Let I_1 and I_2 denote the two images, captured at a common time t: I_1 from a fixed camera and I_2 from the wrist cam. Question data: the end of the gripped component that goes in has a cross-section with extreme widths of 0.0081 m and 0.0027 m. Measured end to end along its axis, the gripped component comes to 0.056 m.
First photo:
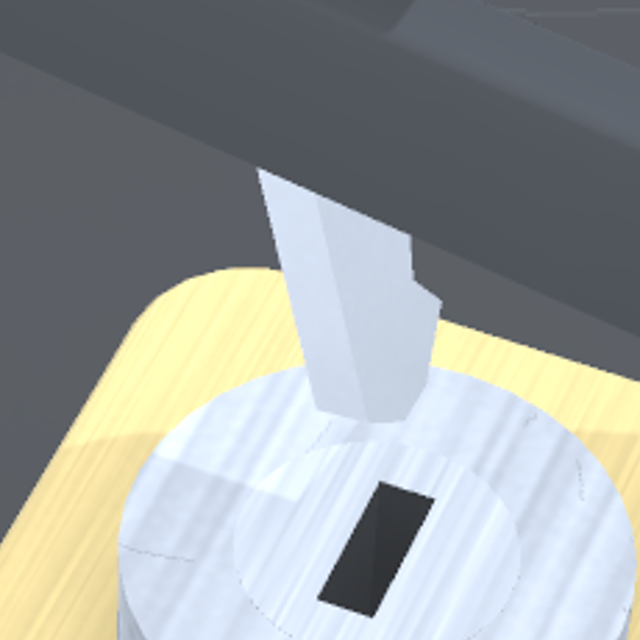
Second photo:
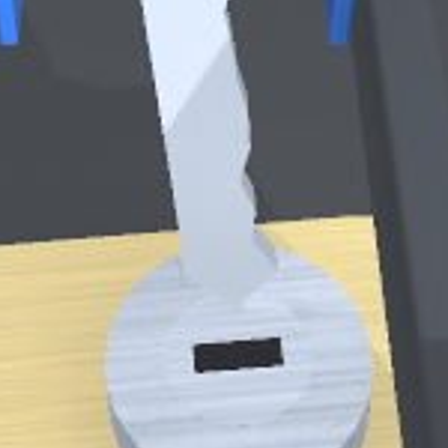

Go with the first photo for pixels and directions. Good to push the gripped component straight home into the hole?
Not yet. Tilt the gripped component's back end 12 degrees to the right, pivoting on its tip. Turn it 4 degrees anticlockwise, as seen from its back end. Then push it straight in.

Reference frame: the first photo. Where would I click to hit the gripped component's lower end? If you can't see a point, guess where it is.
[389, 397]

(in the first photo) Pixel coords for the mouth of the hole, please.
[376, 549]

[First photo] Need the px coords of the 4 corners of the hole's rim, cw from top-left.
[379, 481], [436, 499], [373, 619], [315, 600]

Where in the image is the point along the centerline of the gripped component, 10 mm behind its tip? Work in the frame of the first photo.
[356, 251]

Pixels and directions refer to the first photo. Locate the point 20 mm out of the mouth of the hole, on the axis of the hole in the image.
[398, 267]

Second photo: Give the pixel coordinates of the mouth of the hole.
[238, 355]

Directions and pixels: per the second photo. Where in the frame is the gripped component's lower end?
[236, 286]

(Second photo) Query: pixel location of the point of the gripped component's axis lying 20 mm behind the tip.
[210, 109]

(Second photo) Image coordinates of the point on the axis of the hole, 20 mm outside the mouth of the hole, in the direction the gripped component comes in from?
[235, 225]

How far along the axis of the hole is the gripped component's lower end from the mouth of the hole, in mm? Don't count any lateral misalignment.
11.3 mm

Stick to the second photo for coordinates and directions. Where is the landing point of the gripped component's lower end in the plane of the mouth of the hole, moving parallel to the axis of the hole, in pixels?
[237, 355]

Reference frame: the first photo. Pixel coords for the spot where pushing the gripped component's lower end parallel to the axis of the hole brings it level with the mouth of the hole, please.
[377, 550]

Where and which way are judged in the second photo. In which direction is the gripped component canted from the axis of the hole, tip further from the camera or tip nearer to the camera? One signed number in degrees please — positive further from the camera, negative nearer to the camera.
-11

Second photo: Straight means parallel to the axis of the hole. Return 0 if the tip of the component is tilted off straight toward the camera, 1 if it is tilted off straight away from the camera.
0

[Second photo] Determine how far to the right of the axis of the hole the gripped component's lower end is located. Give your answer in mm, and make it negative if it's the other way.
0.0

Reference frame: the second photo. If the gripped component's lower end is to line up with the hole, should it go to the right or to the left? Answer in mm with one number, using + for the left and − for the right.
0.0
